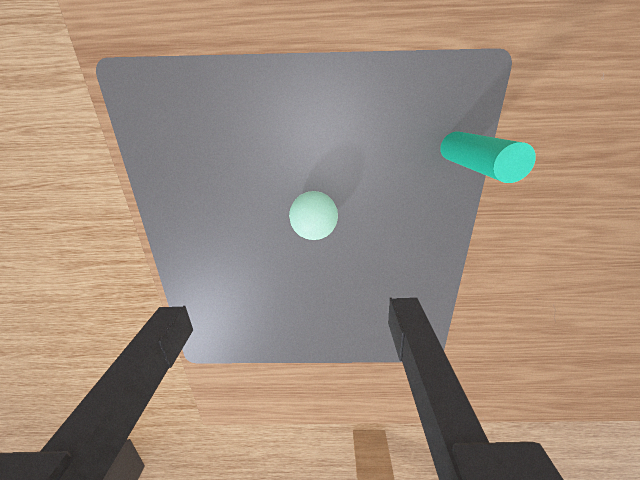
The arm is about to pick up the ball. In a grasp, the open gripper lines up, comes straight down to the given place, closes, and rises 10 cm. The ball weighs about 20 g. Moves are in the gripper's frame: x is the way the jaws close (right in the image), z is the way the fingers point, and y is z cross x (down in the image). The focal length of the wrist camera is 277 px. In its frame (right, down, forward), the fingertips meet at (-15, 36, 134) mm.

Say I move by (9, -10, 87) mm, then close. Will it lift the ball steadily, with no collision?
No.

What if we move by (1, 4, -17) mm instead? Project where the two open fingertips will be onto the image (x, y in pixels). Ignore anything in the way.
(177, 350) and (398, 342)

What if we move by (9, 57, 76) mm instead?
(258, 309) and (376, 304)

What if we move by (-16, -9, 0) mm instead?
(152, 304) and (355, 296)

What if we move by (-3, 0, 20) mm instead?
(200, 292) and (374, 286)

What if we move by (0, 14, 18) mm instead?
(210, 315) and (380, 308)

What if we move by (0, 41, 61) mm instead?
(238, 304) and (368, 299)

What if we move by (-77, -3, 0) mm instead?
(35, 318) and (229, 311)

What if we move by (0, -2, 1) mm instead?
(190, 312) and (389, 304)
